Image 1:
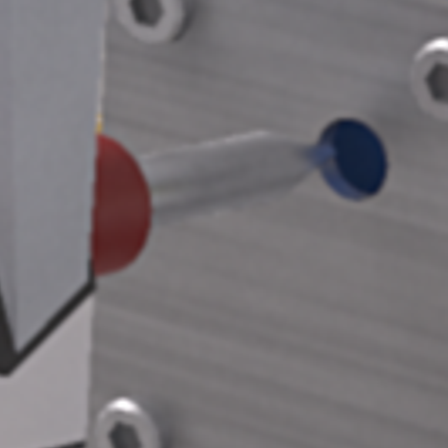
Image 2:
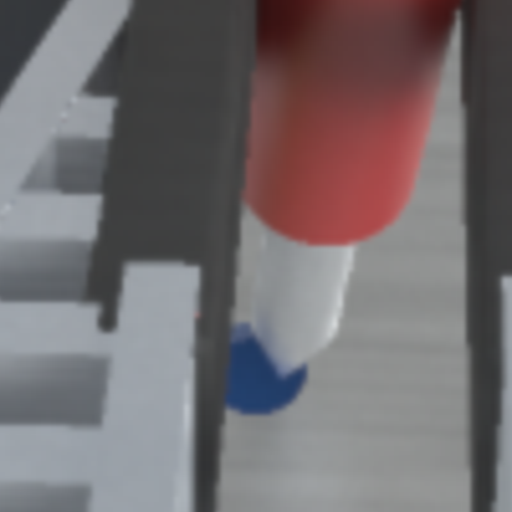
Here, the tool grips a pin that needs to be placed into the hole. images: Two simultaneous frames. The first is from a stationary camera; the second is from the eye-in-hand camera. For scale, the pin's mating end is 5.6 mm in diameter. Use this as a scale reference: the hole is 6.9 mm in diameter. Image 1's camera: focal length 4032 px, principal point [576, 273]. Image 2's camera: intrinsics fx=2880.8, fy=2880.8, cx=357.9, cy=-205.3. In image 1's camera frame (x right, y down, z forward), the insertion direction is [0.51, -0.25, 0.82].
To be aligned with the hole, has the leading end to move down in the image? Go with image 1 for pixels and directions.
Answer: yes
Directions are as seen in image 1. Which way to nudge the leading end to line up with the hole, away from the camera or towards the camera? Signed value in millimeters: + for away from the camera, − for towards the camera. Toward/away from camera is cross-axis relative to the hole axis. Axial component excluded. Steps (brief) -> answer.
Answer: Image 1: leading end at [331, 152], hole at [352, 159]
Image 2: leading end at [283, 370], hole at [255, 368]
Let g be the gap along the axis, d the offset away from image 1's camera, and s the offset downward in image 1
s ≈ -1.1 mm
In image 1 it looks 1.3 mm out along the axis: 0.6 g + 0.8 d = 1.3
In image 2 it looks 1.9 mm across the axis (right is positive): 0.86 d - 0.5 s = 1.9
Solving: g = 0.1 mm, d = 1.6 mm
Answer: -1.6
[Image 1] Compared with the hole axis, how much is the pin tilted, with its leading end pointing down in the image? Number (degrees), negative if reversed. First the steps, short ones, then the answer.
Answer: Leading end at [331, 152]
20 mm back along its center line: [173, 187]
If it were straight, that would be at [184, 211]
The difference has a component of 26.7 px up in the image
At about 13.21 px/mm, that's 26.7 / 13.21 = 2.0 mm
Its tail end leans asin(2.0 / 20) = 6° that way, so its leading end points down in the image
Answer: 6
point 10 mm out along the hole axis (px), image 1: [280, 188]
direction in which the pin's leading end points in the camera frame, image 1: [0.55, -0.15, 0.82]
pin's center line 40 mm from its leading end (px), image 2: [343, 67]
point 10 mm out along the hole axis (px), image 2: [258, 290]
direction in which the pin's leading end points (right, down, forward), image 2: [-0.10, 0.57, 0.81]
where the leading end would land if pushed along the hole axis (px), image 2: [283, 371]
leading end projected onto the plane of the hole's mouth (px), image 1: [332, 152]
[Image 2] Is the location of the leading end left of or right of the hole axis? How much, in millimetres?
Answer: right, 1.9 mm
